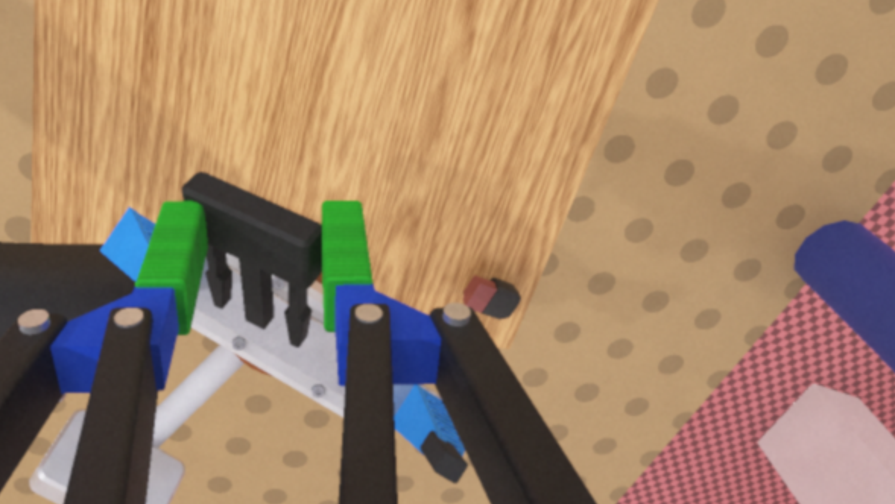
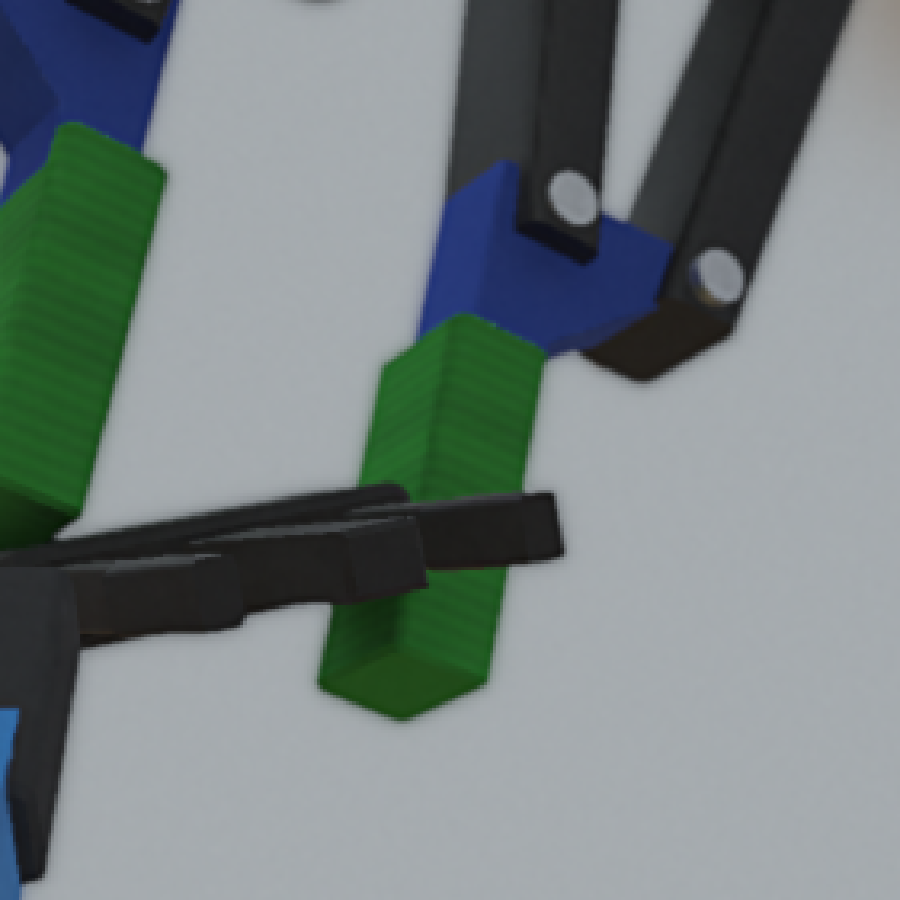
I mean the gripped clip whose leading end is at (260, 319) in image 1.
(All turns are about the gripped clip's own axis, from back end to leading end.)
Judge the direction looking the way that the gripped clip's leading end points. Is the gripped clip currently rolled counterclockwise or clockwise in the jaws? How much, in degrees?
clockwise, 32°
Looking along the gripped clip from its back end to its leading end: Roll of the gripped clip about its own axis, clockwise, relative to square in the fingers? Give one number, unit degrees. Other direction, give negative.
32
